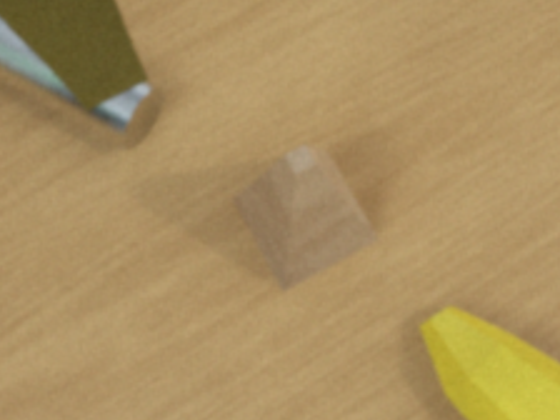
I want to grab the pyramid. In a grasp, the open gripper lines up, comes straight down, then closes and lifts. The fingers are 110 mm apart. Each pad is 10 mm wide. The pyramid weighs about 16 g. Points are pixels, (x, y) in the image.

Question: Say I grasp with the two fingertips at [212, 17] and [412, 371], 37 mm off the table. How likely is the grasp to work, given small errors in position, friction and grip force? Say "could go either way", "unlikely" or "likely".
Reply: likely
